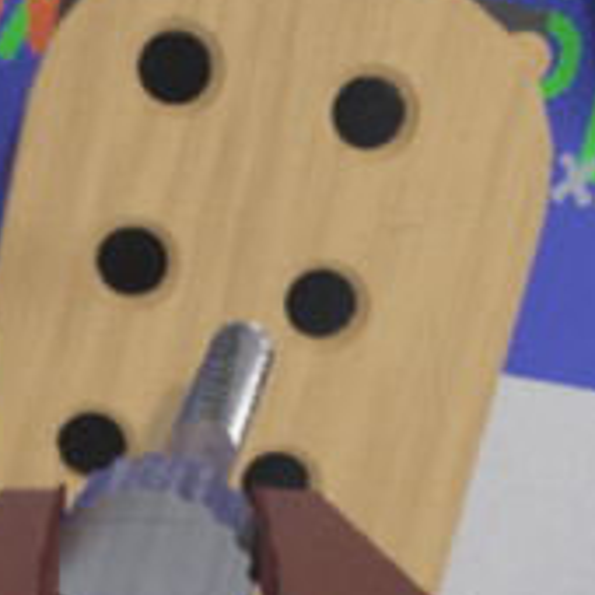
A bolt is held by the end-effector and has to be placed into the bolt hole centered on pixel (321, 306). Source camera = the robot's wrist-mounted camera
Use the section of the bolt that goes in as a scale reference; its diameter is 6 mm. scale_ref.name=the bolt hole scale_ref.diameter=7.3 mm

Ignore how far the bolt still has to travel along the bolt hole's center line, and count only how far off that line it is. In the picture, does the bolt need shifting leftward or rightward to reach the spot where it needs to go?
It needs shifting rightward.

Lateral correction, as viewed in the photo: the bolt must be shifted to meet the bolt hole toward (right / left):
Right

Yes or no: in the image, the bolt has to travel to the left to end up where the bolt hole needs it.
No

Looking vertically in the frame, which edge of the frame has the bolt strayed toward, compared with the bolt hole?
The bottom edge

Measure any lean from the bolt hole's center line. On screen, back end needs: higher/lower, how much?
Higher, 14.1°

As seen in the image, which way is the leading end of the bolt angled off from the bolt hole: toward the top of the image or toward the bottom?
top

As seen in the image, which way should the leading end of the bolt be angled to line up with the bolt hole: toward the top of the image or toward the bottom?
bottom

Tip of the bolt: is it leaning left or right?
Right.

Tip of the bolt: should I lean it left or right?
Left.
